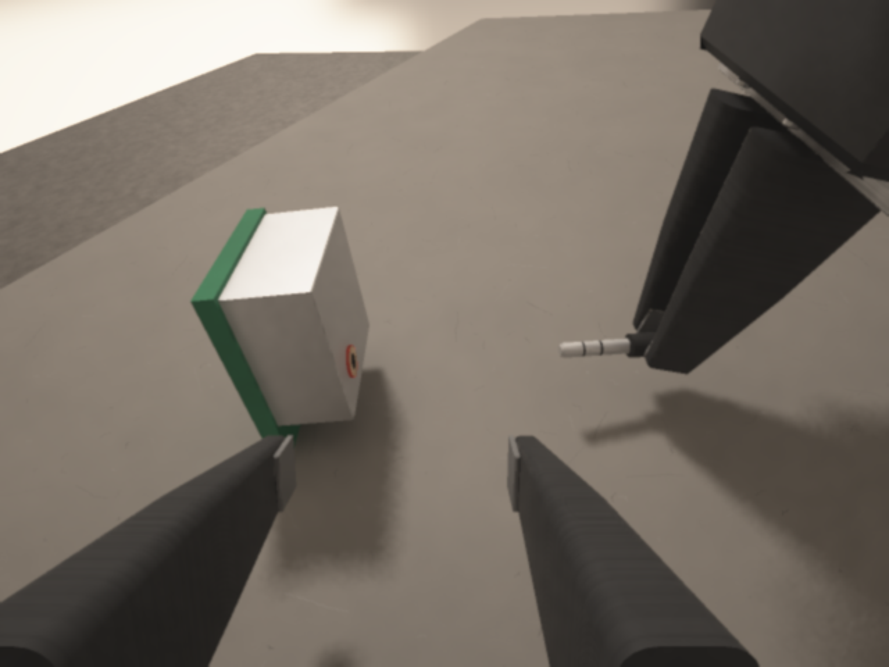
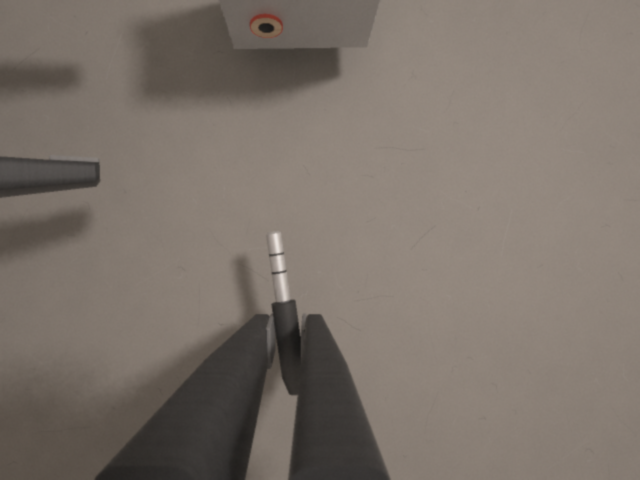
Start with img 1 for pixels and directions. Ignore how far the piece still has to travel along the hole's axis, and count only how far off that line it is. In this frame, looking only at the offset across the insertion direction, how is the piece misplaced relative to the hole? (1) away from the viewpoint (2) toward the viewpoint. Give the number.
1
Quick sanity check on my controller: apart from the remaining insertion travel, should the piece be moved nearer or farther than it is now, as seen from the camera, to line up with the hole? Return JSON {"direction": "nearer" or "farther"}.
{"direction": "nearer"}
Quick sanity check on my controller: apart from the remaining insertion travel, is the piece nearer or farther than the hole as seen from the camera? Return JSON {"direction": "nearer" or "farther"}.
{"direction": "farther"}
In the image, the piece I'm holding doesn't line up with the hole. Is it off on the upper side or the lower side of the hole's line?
lower
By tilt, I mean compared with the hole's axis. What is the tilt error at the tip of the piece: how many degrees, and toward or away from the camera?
9° toward the camera
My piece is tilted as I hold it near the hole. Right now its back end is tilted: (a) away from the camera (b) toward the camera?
a
